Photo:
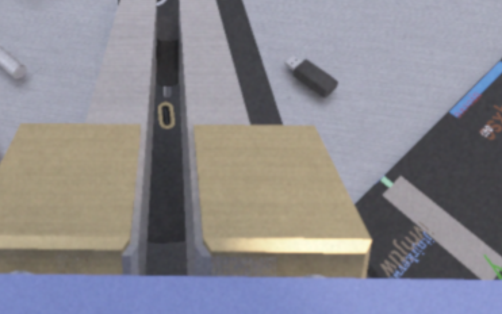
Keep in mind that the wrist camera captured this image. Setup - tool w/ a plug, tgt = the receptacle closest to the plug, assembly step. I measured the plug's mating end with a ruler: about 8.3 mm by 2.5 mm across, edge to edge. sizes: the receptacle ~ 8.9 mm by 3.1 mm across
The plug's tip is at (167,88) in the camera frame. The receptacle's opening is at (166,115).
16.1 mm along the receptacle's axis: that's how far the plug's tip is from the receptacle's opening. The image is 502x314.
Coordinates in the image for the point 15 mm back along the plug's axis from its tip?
(167,57)
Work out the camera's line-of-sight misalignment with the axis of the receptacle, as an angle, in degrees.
35
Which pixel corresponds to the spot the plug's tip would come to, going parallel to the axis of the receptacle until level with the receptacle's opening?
(168,116)
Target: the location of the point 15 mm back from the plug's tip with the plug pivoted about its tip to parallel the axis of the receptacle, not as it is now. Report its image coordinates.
(166,58)
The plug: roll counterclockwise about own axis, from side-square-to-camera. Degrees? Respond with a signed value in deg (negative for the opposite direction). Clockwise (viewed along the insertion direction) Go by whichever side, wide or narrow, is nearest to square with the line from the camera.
0
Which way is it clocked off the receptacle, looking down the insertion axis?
Clockwise
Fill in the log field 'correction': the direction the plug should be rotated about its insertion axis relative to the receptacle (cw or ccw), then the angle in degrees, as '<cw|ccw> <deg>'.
ccw 6
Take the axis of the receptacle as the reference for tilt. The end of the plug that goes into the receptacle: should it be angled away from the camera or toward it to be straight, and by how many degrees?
Away from the camera, 3°
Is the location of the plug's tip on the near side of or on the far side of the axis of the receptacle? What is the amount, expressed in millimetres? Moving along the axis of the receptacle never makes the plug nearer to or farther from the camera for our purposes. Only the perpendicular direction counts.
1 mm to the near side
